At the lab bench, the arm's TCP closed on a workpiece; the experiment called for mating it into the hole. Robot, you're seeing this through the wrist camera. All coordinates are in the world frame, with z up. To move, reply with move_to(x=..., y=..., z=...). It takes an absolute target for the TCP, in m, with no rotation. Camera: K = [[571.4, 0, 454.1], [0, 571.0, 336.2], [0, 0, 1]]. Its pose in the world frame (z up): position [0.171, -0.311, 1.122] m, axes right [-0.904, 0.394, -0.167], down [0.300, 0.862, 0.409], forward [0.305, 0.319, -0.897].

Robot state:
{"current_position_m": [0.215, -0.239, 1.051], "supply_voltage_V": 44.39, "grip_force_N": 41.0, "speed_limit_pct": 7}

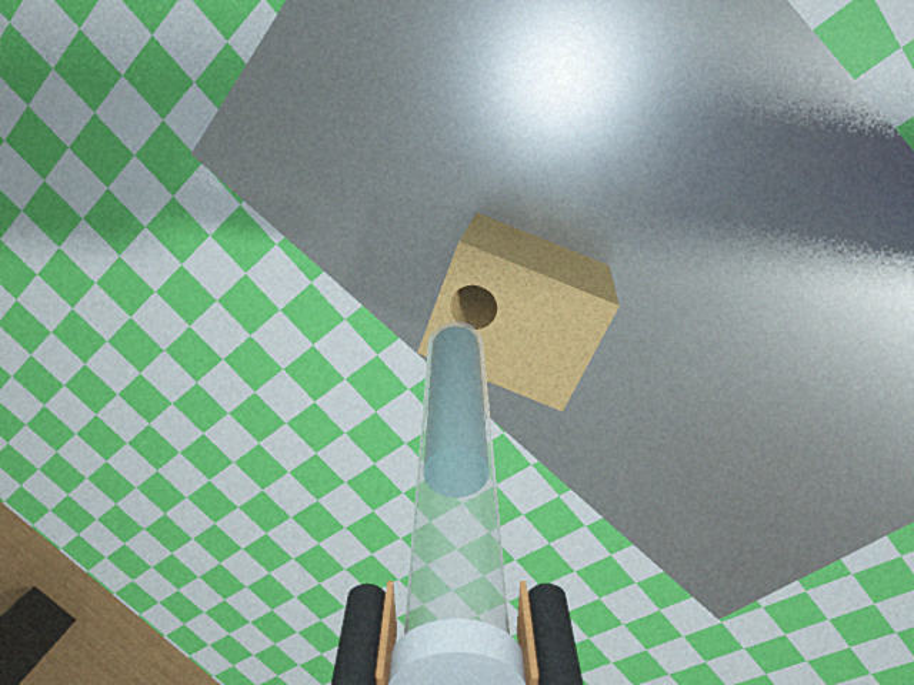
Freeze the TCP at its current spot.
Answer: move_to(x=0.215, y=-0.239, z=1.051)
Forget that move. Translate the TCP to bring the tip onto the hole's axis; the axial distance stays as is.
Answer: move_to(x=0.218, y=-0.234, z=1.051)
